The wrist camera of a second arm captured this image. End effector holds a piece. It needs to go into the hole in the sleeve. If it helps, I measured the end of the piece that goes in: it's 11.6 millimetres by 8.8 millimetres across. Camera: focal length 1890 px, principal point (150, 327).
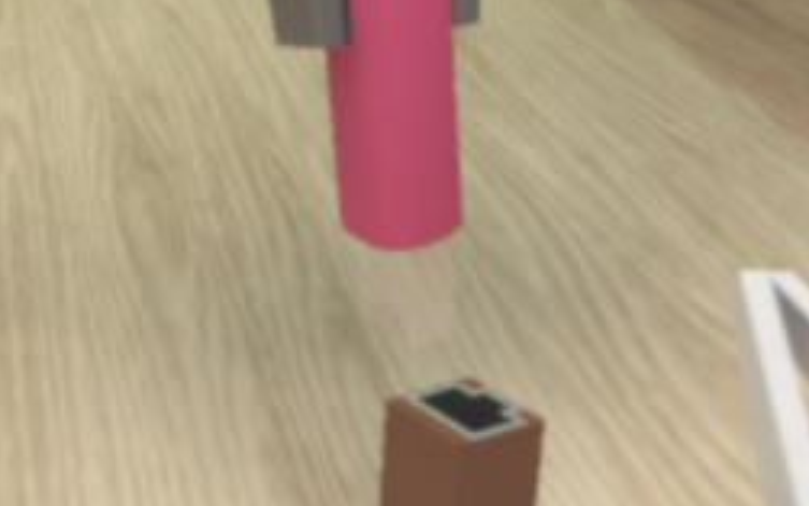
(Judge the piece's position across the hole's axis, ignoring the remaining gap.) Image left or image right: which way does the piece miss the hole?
Image left

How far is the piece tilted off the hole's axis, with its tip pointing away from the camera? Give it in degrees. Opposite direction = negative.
+6

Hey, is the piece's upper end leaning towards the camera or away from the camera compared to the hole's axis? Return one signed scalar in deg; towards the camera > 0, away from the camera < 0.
+6

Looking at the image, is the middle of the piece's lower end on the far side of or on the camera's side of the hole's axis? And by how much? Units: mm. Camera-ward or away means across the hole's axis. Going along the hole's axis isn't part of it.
8.2 mm to the far side

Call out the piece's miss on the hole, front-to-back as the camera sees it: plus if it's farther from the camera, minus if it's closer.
+8.2 mm

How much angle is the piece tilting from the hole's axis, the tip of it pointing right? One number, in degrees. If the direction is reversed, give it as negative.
+7

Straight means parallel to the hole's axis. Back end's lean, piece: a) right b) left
b
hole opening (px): (464, 410)
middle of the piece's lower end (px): (408, 325)
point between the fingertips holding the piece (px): (378, 34)
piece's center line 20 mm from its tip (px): (398, 190)
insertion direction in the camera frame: [-0.01, 0.91, 0.41]

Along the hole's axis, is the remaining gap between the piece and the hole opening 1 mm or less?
no
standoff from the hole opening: 8.0 mm
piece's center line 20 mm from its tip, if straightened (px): (418, 184)
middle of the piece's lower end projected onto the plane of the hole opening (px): (404, 378)
